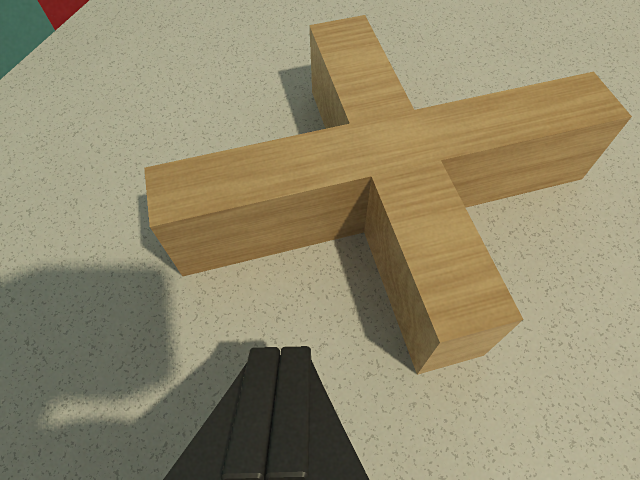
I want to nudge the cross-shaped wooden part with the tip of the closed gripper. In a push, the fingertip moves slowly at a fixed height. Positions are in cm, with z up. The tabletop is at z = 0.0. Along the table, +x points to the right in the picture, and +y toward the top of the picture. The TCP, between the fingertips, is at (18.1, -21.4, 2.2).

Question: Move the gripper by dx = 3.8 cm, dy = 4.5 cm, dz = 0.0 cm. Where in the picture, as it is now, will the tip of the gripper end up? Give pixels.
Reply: (425, 216)

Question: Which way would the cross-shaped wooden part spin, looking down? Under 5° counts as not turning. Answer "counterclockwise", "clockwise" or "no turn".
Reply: counterclockwise

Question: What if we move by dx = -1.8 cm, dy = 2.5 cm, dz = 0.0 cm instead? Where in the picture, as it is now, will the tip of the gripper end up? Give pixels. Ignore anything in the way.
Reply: (216, 285)

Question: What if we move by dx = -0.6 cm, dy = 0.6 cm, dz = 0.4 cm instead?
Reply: (258, 352)

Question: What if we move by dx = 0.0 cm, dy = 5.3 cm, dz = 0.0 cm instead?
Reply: (290, 196)
